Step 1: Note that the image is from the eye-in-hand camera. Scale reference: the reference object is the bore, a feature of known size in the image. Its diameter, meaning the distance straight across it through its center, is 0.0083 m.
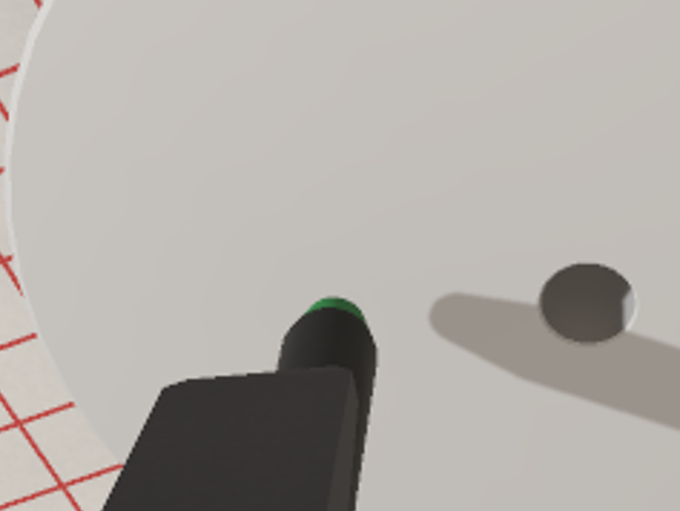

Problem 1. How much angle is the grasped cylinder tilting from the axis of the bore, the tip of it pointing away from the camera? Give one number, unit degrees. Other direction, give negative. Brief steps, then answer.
If it were straight, the grasped cylinder would be seen about 34° from end-on
It's seen about 34° from end-on
Its tail end leans 34 - 34 = 0°
=> 0
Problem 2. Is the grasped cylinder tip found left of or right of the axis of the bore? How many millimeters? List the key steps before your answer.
Tip at (335, 322), bore at (588, 305)
Gap along the axis ≈ 6.7 mm
Pushed straight in, it lands at (343, 280)
Its miss has a component of 246.3 px left
Scale that way ≈ 11.46 px/mm
Offset = 246.3 / 11.46 = 21.5 mm
=> left, 21.5 mm
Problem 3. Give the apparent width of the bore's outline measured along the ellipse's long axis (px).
94 px
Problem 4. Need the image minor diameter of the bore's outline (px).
79 px
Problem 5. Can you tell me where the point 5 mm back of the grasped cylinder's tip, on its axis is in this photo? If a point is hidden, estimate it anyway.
(329, 355)
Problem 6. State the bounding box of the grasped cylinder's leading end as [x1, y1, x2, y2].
[305, 297, 365, 347]
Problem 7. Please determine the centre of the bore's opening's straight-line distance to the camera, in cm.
20.3 cm
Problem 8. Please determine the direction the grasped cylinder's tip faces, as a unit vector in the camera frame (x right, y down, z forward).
[0.02, -0.60, 0.80]
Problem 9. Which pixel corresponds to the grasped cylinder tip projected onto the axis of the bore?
(587, 348)
